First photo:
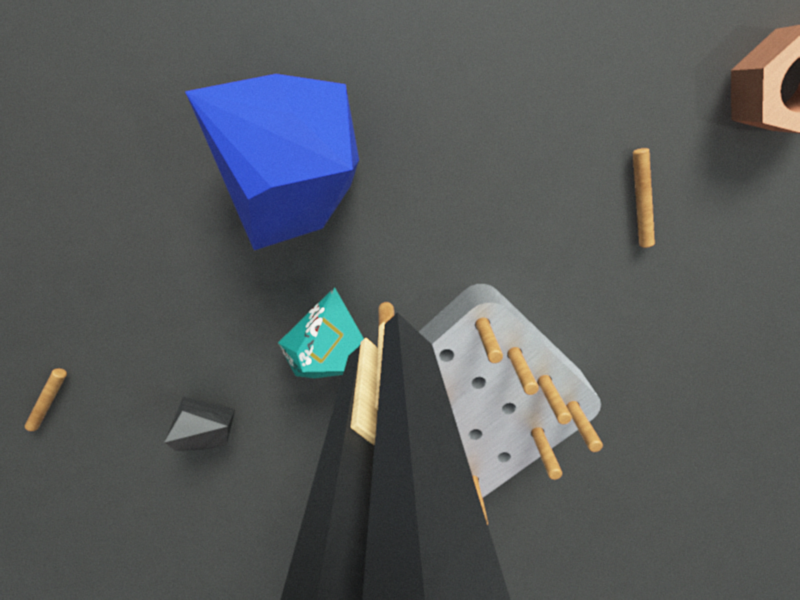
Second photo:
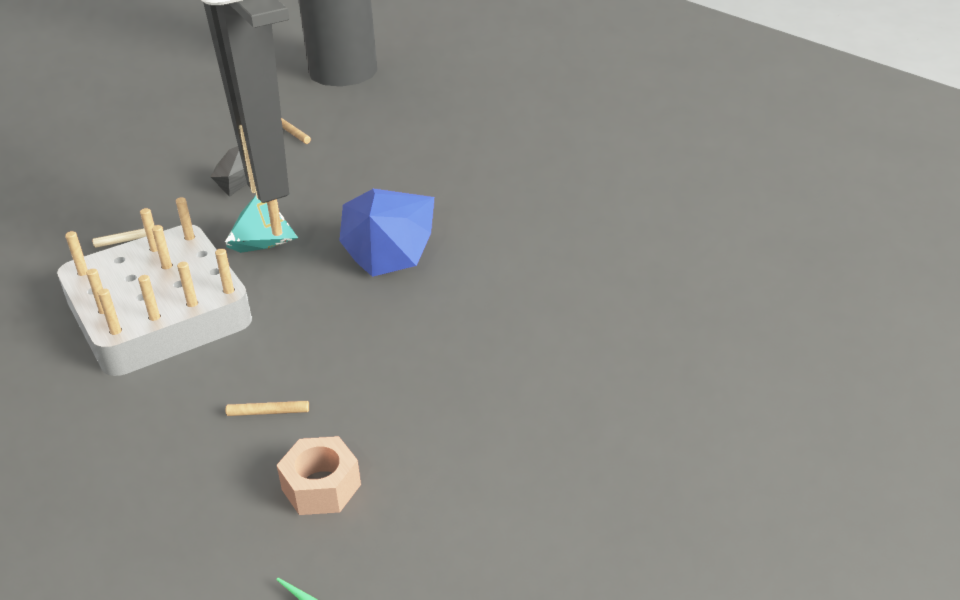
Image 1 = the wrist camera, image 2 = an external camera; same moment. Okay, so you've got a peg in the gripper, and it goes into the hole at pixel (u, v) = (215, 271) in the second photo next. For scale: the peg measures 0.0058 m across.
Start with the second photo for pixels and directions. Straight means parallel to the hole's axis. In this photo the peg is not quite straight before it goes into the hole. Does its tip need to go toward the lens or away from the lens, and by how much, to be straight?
Toward the lens, 2°

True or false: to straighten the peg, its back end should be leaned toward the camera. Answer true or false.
false

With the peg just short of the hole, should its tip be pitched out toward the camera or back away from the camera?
Out toward the camera

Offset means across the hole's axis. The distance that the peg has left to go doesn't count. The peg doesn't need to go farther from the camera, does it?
No, it doesn't.

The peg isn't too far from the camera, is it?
Yes, it is.

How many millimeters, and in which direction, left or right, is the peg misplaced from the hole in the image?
39 mm, right

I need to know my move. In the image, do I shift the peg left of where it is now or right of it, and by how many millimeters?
Left of it, 39 mm

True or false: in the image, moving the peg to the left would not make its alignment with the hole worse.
True
